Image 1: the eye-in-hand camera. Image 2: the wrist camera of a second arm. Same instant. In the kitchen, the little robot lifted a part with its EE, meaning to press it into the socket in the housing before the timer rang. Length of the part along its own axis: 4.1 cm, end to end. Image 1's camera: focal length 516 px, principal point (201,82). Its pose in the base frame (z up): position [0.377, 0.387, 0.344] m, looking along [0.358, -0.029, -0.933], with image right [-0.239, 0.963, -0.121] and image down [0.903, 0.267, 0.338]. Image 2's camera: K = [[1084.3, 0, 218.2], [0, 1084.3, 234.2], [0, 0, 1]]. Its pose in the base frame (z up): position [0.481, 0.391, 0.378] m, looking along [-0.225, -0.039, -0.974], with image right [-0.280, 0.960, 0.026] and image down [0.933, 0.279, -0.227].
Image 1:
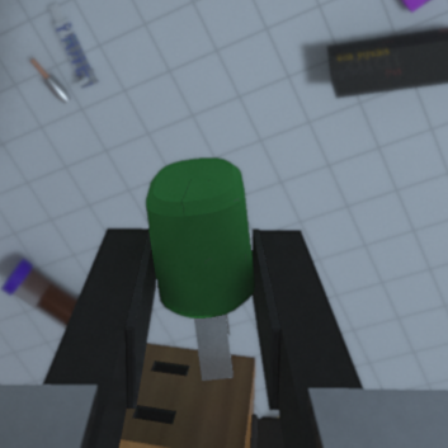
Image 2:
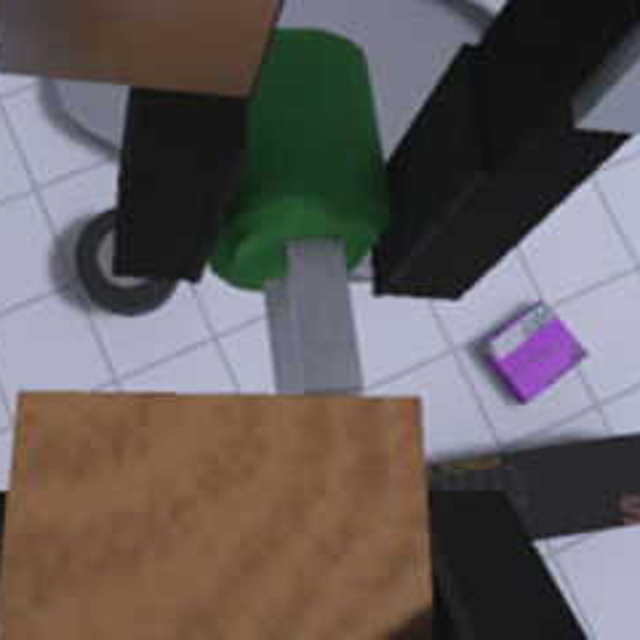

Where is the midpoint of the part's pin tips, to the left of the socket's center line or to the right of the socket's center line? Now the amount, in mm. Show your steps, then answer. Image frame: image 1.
Leading end at (217,355), socket at (162,390)
Gap along the axis ≈ 3.8 mm
Pushed straight in, it lands at (216,371)
Its miss has a component of 53.8 px right
Scale that way ≈ 4.72 px/mm
Offset = 53.8 / 4.72 = 11.4 mm
Final answer: Right, 11.4 mm
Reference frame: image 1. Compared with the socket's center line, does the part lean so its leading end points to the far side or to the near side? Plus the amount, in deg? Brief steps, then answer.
Leading end at (217,355)
30 mm back along its center line: (200,227)
If it were straight, that would be at (218,225)
The difference has a component of 0.5 px to the near side
At about 2.21 px/mm, that's 0.5 / 2.21 = 0.2 mm
Its back end leans asin(0.2 / 30) = 0° that way
Final answer: 0°
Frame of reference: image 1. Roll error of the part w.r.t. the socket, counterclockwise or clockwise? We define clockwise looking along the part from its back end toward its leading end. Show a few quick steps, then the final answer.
Across its leading end, its midline runs from (202,357) to (231,354)
Matched to the socket, that would run from (202,355) to (231,356)
So it's rolled about 10° counterclockwise
Final answer: Counterclockwise
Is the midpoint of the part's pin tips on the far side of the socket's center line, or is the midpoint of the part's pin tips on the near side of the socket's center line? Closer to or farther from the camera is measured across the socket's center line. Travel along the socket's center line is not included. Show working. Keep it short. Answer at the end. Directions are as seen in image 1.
Image 1: leading end at (217,355), socket at (162,390)
Image 2: leading end at (319,408), socket at (224,425)
Let g be the gap along the axis, d the offset away from image 1's camera, and s the offset to the right in image 1
s ≈ 11.4 mm
In image 1 it looks 5.8 mm out along the axis: 0.76 g + 0.65 d - 0.04 s = 5.8
In image 2 it looks 2.1 mm out along the axis: 0.97 g - 0.22 d - 0.04 s = 2.1
Solving: g = 3.8 mm, d = 5.2 mm
Final answer: Far side
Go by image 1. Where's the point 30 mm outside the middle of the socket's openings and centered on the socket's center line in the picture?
(162,255)
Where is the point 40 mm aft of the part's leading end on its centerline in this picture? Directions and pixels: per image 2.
(276,85)
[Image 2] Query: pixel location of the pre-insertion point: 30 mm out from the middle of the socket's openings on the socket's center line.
(229,161)
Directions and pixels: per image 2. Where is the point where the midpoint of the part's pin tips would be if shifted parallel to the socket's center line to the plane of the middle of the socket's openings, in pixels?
(320,442)
